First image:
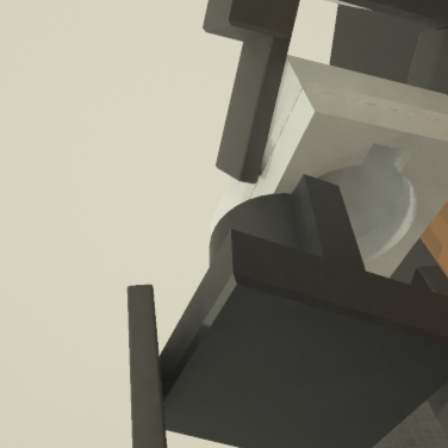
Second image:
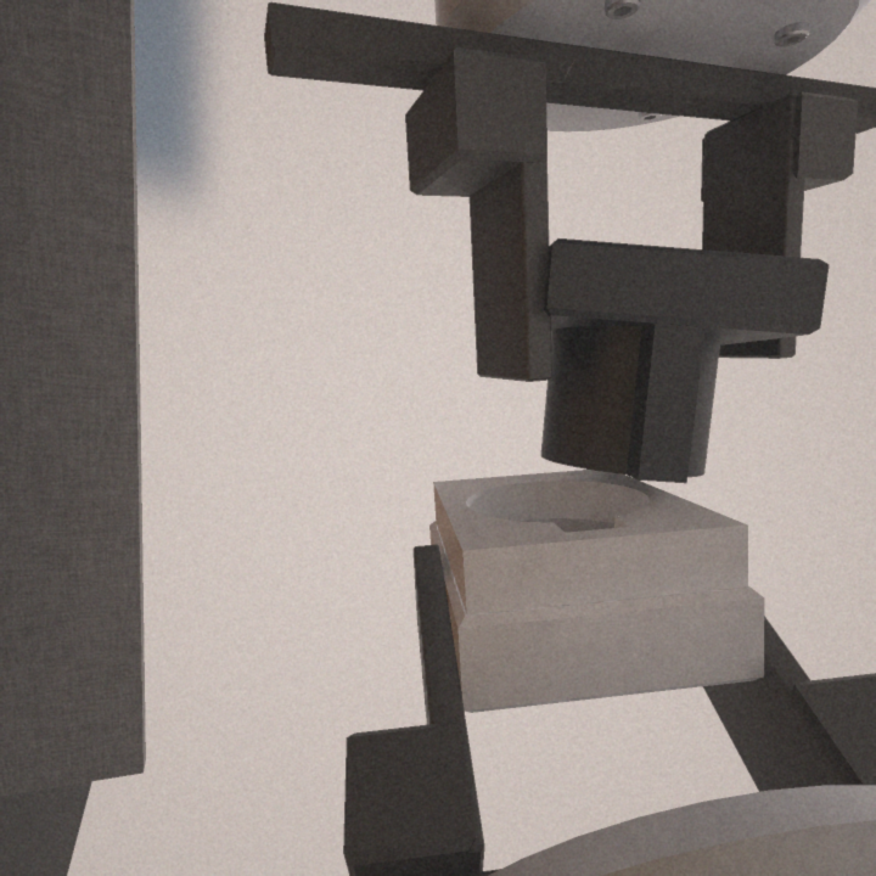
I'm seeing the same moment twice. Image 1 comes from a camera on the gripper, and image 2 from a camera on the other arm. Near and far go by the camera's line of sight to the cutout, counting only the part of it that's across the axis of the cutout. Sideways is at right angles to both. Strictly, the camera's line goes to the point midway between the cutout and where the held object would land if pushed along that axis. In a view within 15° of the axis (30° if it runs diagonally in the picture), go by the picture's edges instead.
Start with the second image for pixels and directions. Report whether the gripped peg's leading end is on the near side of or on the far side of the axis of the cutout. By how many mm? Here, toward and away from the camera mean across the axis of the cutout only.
13 mm to the far side

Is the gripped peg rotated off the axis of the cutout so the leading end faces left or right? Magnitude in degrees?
7° left

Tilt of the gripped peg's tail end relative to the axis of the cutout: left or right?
Right

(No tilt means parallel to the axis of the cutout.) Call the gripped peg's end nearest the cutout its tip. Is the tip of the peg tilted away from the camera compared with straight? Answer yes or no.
no

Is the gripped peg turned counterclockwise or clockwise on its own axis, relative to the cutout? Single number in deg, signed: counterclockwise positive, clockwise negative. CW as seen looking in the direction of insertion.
-4
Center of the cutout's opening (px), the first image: x=347, y=221
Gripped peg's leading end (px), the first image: x=277, y=247
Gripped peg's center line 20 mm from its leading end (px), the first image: x=287, y=314
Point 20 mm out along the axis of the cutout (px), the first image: x=378, y=285
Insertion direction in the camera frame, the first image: [-0.09, -0.62, 0.78]
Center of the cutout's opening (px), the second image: x=554, y=498
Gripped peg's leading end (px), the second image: x=619, y=463
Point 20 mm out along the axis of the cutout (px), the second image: x=550, y=392
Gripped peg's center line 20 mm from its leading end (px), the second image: x=629, y=364
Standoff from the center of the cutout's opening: 4 mm
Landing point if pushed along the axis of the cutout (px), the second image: x=619, y=483
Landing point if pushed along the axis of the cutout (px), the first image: x=273, y=234

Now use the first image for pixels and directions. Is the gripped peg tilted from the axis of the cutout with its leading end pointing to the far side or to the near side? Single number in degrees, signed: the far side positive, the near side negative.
5

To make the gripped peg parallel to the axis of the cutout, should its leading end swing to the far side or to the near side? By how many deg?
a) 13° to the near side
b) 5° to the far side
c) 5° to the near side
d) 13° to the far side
c
